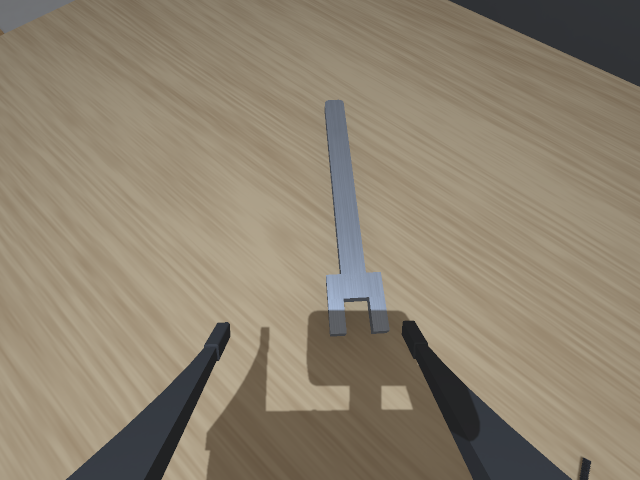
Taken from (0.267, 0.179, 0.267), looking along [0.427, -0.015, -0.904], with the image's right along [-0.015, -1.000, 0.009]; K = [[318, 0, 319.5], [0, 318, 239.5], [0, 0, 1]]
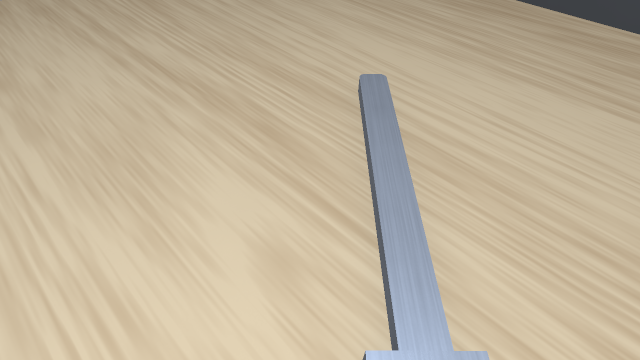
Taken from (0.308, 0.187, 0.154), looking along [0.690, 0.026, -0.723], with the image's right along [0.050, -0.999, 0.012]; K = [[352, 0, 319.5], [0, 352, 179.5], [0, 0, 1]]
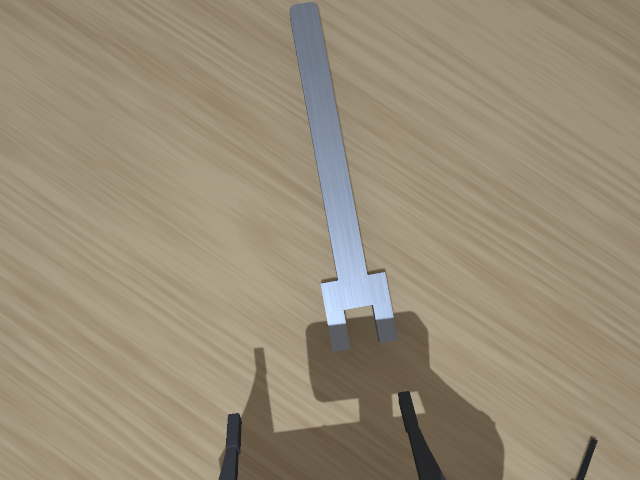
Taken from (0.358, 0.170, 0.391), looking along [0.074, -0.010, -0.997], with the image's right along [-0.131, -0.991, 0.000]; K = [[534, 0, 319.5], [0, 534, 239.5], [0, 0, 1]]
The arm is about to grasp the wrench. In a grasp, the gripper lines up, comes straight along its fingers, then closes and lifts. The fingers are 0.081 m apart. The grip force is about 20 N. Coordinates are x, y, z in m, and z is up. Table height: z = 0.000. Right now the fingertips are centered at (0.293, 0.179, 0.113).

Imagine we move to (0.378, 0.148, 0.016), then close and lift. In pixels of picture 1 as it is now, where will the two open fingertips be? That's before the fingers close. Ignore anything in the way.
(303, 247) and (397, 247)

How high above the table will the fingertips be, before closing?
0.016 m

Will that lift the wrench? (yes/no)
no
